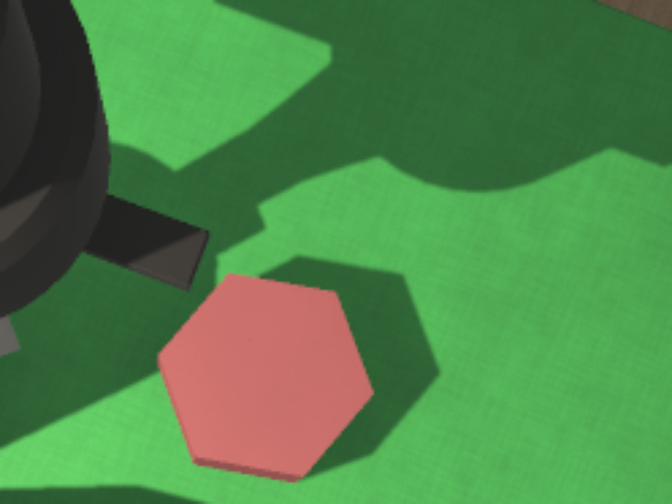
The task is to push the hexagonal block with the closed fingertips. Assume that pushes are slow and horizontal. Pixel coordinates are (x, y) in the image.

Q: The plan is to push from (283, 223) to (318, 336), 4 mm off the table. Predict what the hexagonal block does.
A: It slides, and turns clockwise by about 20° (seen from above).
